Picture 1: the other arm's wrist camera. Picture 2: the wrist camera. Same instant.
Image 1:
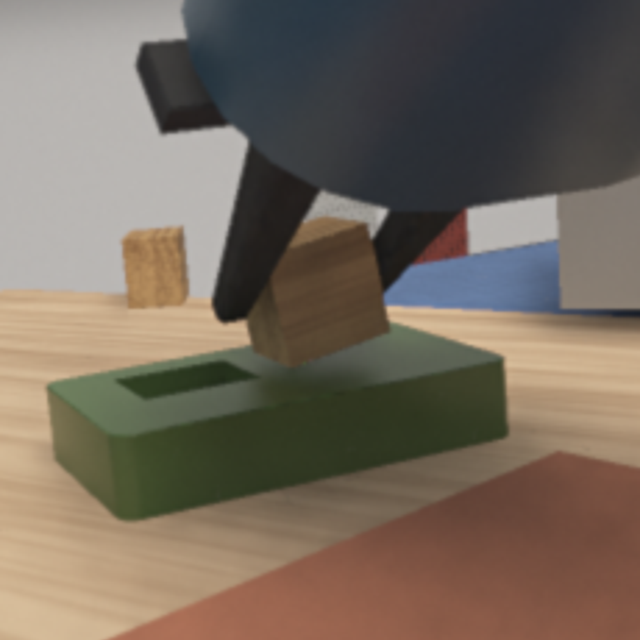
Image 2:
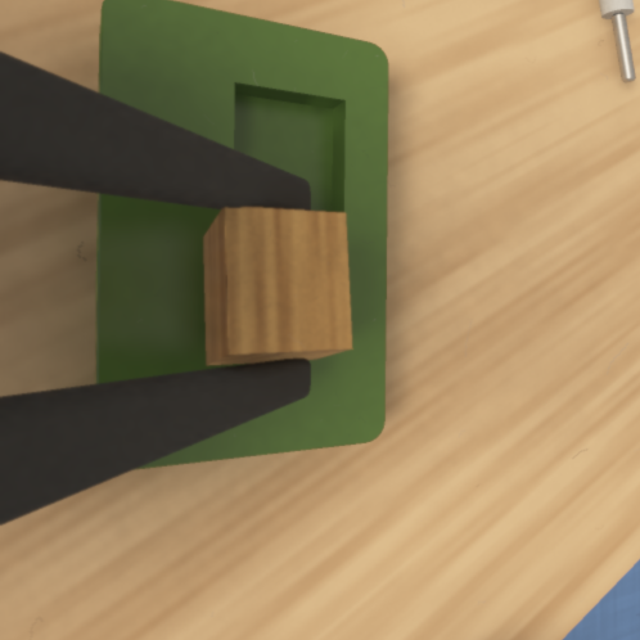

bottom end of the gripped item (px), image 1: (321, 342)
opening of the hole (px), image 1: (185, 378)
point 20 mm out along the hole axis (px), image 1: (175, 278)
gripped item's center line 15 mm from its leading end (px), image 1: (304, 271)
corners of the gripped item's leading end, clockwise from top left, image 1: (253, 352), (347, 318), (391, 332), (291, 368)
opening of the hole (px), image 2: (291, 155)
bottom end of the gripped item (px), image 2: (261, 300)
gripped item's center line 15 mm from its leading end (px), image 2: (279, 287)
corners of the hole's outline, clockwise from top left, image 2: (234, 82), (345, 100), (344, 222), (233, 215)
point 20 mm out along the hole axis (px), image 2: (320, 137)
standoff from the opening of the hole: 4 mm
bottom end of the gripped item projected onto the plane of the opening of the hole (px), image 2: (257, 299)
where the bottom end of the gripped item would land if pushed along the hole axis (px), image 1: (322, 360)

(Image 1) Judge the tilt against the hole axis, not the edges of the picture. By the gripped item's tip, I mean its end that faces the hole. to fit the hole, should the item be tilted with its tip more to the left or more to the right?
left

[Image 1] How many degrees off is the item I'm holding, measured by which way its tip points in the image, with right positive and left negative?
8°

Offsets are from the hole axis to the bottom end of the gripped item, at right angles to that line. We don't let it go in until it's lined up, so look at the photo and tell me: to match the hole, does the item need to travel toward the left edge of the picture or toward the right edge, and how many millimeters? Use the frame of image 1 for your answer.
Toward the left edge, 27 mm

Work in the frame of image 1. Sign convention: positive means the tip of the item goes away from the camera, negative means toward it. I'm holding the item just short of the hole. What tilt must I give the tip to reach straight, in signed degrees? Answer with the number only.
-3

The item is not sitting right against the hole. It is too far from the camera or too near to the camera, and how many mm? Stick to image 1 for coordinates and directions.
Too far from the camera, by 5 mm.

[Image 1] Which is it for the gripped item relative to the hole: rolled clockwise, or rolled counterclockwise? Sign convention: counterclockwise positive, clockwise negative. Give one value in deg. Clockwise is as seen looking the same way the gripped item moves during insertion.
1

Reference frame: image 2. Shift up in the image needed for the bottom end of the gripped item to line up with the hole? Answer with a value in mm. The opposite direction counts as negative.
27
